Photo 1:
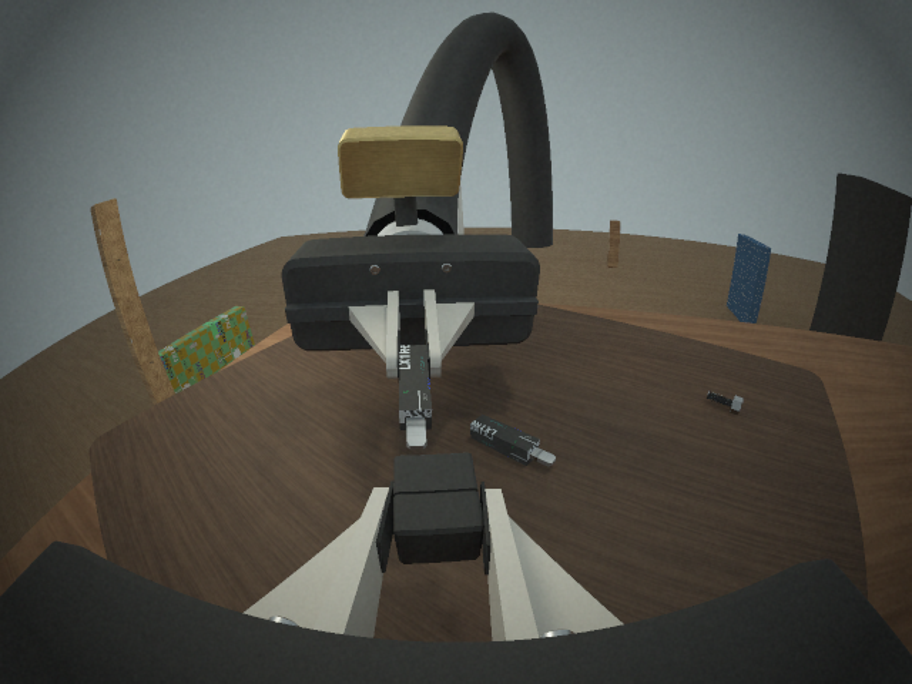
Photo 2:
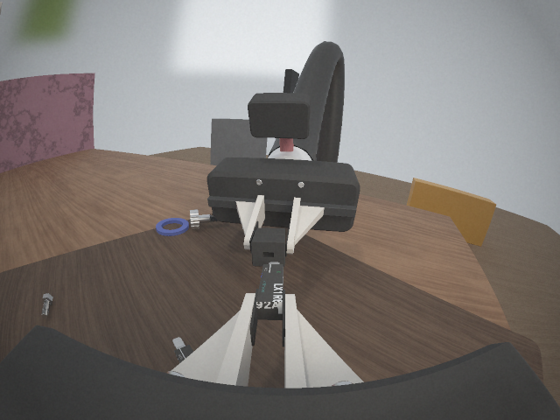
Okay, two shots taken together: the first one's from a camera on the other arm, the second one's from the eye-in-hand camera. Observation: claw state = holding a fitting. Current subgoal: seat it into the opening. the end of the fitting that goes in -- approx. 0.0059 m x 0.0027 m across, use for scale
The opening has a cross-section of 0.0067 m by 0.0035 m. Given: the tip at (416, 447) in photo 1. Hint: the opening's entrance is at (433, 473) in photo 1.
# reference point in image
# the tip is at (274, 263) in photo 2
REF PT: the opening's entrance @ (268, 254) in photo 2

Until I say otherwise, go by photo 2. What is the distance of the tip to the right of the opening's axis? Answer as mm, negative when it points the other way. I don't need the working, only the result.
+4.2
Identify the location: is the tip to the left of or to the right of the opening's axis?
right
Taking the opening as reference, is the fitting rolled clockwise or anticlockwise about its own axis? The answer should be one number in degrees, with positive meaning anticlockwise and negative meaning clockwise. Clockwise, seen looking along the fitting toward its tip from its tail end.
+1
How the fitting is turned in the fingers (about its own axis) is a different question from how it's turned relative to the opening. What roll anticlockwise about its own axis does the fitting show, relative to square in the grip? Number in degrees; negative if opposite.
+1
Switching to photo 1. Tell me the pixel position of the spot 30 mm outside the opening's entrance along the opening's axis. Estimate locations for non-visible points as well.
(427, 404)
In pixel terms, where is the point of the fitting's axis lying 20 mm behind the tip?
(414, 400)
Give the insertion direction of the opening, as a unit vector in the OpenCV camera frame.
[0.10, 0.52, -0.85]
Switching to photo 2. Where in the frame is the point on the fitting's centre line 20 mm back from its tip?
(272, 280)
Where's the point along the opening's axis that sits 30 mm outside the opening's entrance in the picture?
(263, 282)
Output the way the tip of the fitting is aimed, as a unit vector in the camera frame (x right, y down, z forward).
[0.02, -0.21, 0.98]
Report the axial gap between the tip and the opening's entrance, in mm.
10.4
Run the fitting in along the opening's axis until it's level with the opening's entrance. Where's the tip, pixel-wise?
(275, 255)
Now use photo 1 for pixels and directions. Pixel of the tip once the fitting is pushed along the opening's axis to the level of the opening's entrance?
(418, 474)
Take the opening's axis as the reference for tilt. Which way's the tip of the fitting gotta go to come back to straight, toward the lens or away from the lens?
Toward
